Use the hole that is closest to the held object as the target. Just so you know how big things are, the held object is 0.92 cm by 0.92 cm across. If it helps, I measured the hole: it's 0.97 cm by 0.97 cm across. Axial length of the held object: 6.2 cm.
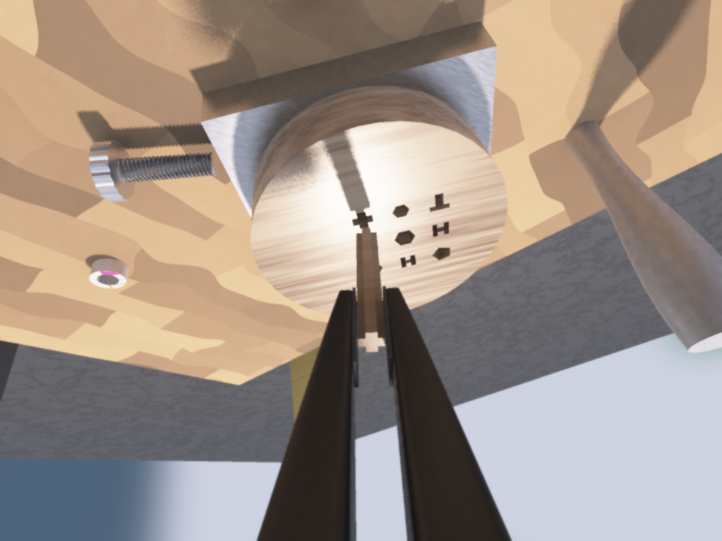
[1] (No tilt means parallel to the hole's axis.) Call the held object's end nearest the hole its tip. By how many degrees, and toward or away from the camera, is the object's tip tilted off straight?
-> 10.6 degrees, away from the camera.

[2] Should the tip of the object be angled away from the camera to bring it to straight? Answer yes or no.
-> no

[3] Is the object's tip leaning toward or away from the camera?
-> It's leaning away from the camera.

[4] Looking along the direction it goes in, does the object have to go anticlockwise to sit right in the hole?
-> Yes

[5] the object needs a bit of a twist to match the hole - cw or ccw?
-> ccw

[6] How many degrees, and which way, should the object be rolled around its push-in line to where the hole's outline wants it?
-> 8.7° counterclockwise.

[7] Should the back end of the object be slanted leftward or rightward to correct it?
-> It should be slanted rightward.
